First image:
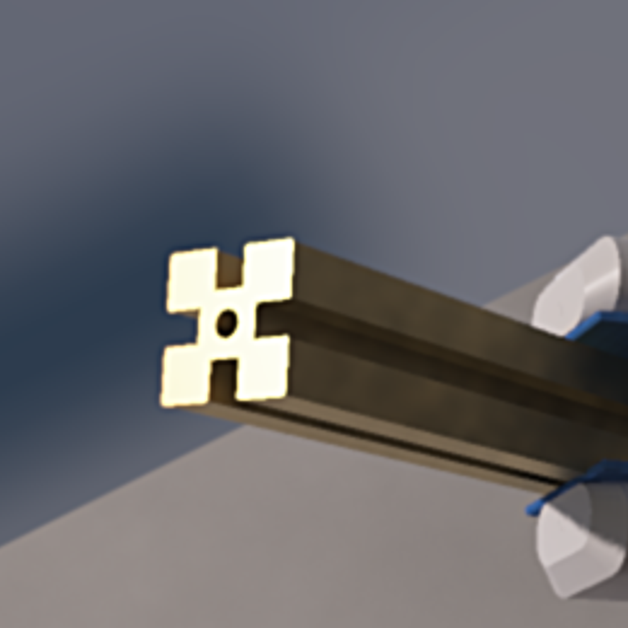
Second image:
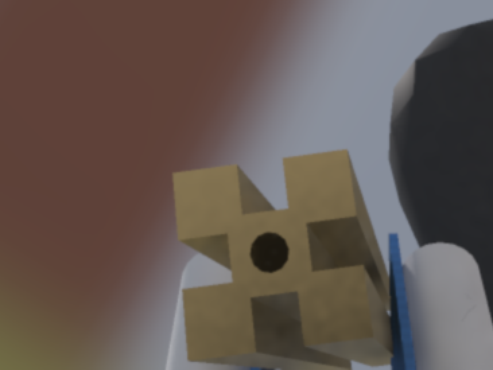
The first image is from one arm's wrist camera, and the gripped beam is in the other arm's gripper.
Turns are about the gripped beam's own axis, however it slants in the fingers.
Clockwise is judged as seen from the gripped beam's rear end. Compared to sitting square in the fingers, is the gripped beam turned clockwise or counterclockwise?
Counterclockwise
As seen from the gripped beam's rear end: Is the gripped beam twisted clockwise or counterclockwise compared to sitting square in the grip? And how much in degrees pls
6° counterclockwise
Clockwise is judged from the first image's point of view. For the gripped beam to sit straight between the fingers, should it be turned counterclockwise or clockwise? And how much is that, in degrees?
6° counterclockwise
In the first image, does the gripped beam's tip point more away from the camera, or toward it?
Toward
